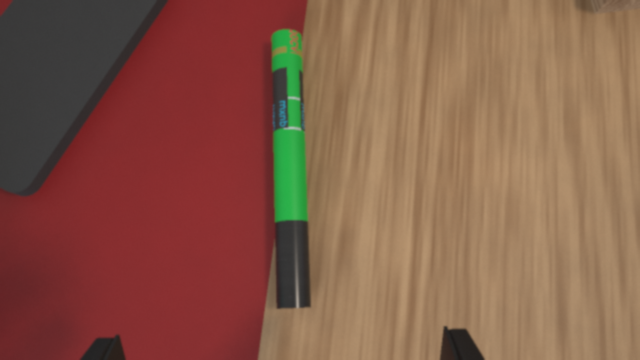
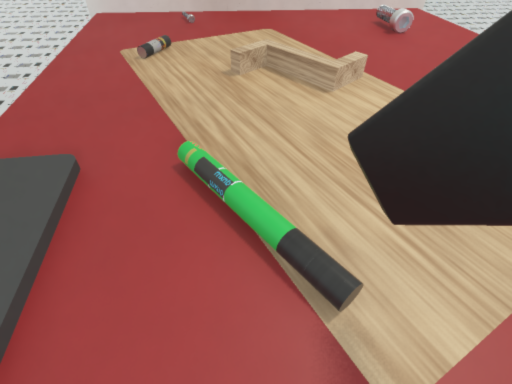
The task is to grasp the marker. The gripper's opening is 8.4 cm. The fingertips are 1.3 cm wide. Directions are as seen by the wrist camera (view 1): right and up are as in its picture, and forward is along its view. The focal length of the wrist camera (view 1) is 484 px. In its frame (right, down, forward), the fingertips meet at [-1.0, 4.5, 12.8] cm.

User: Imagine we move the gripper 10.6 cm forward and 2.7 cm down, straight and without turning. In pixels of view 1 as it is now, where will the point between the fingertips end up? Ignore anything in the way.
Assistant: [300, 327]

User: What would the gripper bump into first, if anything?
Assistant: The table

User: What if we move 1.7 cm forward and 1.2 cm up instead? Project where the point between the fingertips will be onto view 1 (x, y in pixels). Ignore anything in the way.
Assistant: [287, 288]

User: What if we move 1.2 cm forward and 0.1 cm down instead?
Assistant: [286, 337]

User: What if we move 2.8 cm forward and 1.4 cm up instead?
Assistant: [289, 275]

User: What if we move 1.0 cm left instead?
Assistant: [244, 348]

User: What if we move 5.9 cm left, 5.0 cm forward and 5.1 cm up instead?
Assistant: [133, 164]

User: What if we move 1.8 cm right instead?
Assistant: [350, 348]
